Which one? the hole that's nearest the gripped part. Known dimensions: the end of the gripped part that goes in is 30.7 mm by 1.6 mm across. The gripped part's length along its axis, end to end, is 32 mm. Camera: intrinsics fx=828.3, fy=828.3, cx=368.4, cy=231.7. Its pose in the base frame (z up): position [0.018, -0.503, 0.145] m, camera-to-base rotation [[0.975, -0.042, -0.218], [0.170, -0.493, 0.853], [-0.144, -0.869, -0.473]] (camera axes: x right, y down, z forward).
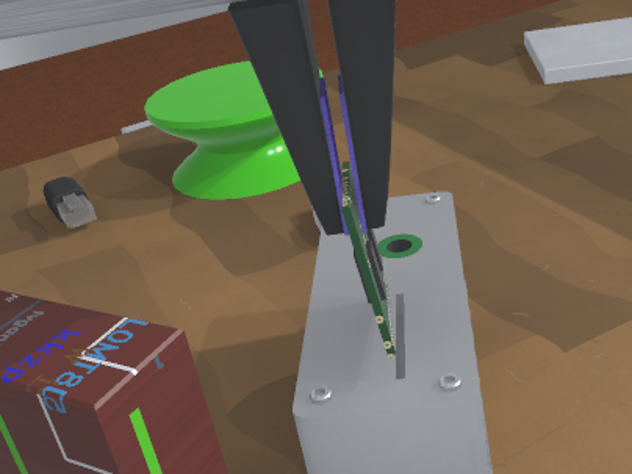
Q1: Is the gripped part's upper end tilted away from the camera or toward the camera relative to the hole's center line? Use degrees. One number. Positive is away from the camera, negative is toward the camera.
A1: 7

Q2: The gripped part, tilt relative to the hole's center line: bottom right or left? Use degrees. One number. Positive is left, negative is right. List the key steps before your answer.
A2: Bottom at (388, 321)
30 mm back along its center line: (348, 192)
If it were straight, that would be at (368, 195)
The difference has a component of 19.4 px left
At about 5.07 px/mm, that's 19.4 / 5.07 = 3.8 mm
Its upper end leans asin(3.8 / 30) = 7° that way, so its bottom points right
So: -7

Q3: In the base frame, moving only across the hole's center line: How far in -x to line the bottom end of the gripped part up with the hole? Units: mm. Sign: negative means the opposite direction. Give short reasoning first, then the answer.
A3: Move right ≈ 2.0 mm, along [0.97, 0.23, 0.00]
Move away from the camera ≈ 0.6 mm, along [-0.23, 0.97, 0.00]
x: 2.0 × 0.97 + 0.6 × -0.23 = 1.8 mm
So: -1.8

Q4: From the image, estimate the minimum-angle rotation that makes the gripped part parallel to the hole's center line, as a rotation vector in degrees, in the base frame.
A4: [5, 9, 0]

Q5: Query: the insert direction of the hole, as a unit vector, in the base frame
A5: [0.00, 0.00, -1.00]

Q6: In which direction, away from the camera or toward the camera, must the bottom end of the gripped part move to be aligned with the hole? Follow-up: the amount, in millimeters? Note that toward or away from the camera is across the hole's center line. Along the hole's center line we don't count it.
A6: 0.6 mm away

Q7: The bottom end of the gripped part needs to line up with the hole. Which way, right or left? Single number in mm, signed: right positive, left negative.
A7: 2.0

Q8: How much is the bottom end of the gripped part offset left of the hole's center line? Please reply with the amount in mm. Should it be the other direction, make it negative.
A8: 2.0

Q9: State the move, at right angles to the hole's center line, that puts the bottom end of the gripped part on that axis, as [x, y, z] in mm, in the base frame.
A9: [1.8, 1.1, 0.0]

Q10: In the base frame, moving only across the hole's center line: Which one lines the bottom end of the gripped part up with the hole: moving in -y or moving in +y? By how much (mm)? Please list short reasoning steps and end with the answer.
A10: Move right ≈ 2.0 mm, along [0.97, 0.23, 0.00]
Move away from the camera ≈ 0.6 mm, along [-0.23, 0.97, 0.00]
y: 2.0 × 0.23 + 0.6 × 0.97 = 1.0 mm
So: 1.0 mm +y

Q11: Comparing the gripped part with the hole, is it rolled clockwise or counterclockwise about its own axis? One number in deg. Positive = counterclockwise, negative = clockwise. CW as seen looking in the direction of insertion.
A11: 5

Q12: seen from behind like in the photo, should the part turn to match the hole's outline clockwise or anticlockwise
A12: clockwise
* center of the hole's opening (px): (400, 333)
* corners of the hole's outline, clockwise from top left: (395, 294), (403, 293), (405, 378), (395, 379)
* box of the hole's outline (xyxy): [395, 293, 405, 379]
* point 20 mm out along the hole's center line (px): (387, 253)
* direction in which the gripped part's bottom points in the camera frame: [0.28, 0.89, 0.35]
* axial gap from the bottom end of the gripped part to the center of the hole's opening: 4.0 mm
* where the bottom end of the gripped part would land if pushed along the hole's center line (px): (391, 336)
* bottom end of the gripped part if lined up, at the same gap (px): (397, 317)
